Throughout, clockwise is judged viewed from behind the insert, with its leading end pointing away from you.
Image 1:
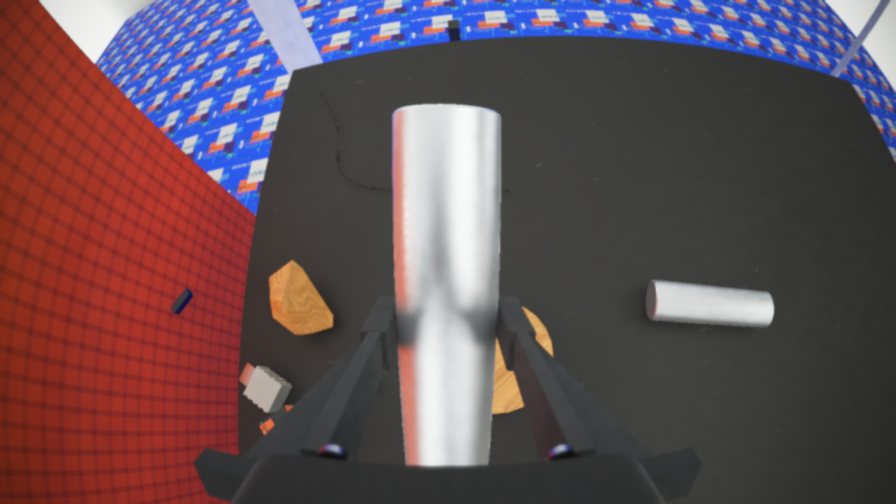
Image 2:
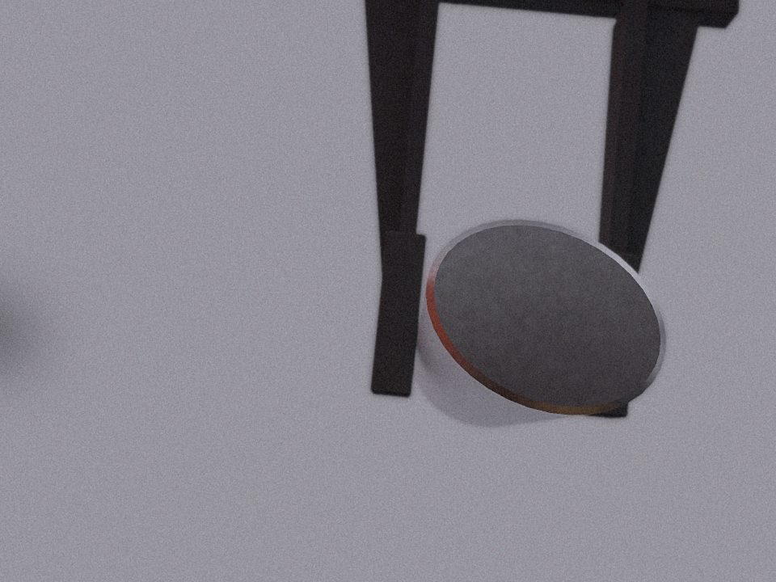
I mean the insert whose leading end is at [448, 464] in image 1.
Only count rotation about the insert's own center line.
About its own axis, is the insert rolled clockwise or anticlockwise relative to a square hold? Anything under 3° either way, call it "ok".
anticlockwise
